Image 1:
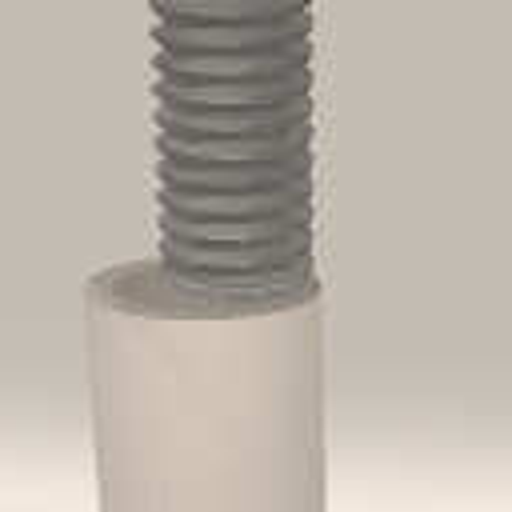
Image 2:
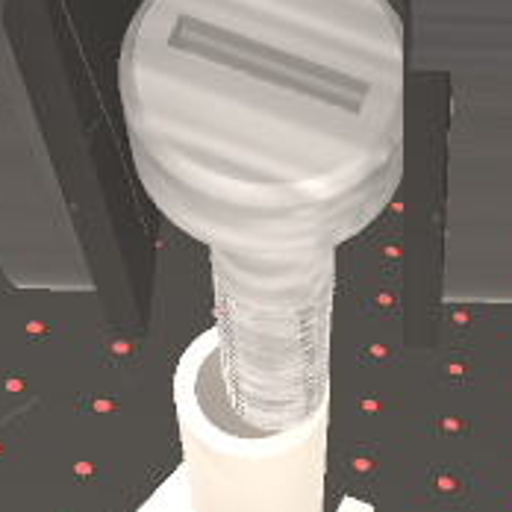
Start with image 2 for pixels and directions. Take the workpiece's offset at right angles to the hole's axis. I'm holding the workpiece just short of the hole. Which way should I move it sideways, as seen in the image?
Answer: Left.
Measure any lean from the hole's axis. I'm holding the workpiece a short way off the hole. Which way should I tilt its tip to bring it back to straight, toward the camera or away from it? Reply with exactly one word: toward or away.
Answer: toward
